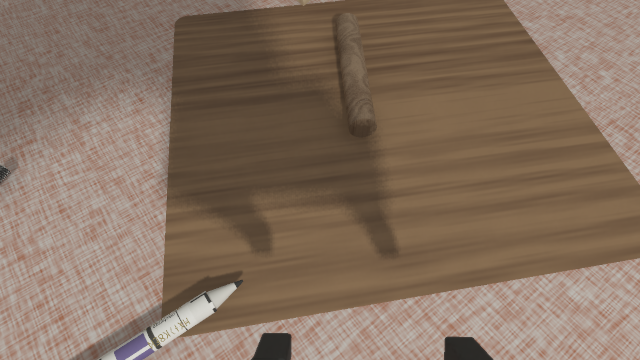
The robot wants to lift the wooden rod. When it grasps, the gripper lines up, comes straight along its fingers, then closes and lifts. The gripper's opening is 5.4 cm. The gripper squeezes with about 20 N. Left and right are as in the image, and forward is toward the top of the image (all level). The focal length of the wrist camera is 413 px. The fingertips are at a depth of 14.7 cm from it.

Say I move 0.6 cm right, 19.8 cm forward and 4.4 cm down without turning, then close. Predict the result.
It's held firmly, and lifts cleanly.

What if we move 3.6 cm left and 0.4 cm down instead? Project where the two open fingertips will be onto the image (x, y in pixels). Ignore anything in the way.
(192, 348) and (341, 351)

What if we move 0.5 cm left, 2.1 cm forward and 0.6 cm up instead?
(280, 282) and (425, 285)

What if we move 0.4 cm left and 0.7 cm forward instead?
(280, 324) and (428, 327)

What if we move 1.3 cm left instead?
(255, 345) and (407, 349)

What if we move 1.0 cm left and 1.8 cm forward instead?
(267, 295) and (409, 298)
